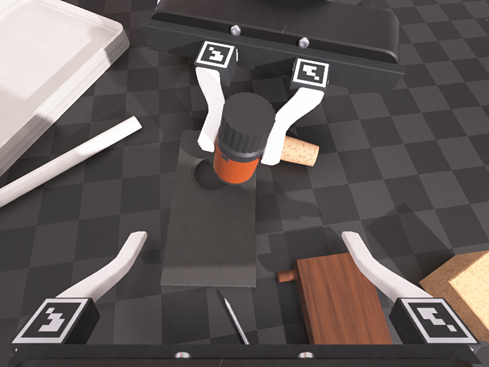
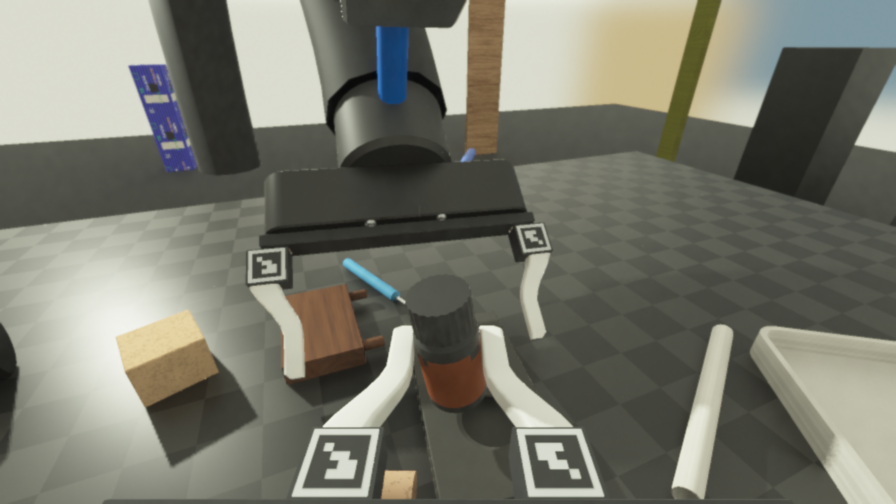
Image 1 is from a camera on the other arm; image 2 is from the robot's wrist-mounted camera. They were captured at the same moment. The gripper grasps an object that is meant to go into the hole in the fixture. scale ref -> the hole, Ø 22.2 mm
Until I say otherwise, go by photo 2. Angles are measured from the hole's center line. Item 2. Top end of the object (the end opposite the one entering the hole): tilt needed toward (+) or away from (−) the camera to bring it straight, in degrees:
-4°

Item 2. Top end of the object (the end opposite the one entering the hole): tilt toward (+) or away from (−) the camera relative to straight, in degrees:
4°

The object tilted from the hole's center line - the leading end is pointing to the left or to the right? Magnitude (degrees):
right, 8°

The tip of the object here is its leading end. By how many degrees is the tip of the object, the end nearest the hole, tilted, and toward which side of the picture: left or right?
8° to the right

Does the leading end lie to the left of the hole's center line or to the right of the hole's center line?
left

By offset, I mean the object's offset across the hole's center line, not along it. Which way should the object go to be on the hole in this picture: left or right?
right
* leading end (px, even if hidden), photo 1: [233, 169]
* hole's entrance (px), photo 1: [213, 171]
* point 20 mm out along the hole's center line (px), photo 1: [209, 153]
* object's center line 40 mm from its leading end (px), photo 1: [247, 120]
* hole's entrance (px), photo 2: [491, 417]
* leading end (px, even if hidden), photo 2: [458, 390]
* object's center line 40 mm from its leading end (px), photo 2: [439, 304]
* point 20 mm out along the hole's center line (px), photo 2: [495, 378]
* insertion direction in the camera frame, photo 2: [0.00, 0.88, 0.48]
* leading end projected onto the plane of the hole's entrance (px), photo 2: [457, 413]
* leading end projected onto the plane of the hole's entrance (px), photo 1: [233, 178]

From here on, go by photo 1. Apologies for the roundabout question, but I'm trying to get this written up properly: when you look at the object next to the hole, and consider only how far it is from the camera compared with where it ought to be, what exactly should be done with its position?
Move it farther from the camera
